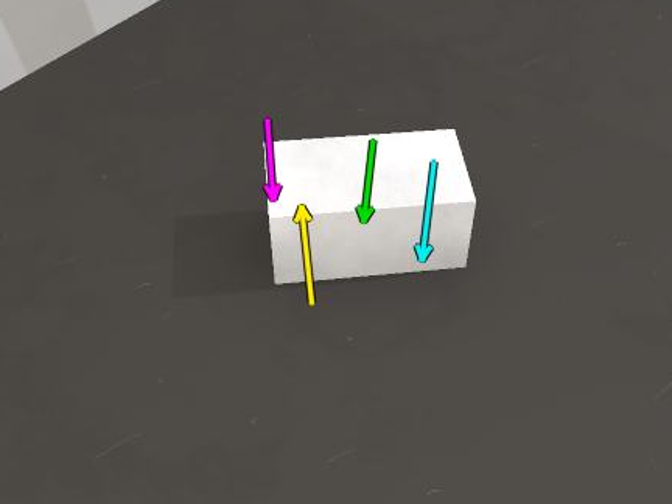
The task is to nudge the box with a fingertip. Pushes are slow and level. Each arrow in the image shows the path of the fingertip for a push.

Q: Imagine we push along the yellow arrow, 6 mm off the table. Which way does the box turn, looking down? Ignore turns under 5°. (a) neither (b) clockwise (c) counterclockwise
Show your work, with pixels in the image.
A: The push goes from (311, 303) to (301, 207).
In the image, it goes mostly up.
The center of mass is at (365, 205). Projected to the push's height, it's at (365, 229).
The push's line passes left of the center of mass.
Pushing up, left of the center of mass, turns it clockwise.
Answer: b
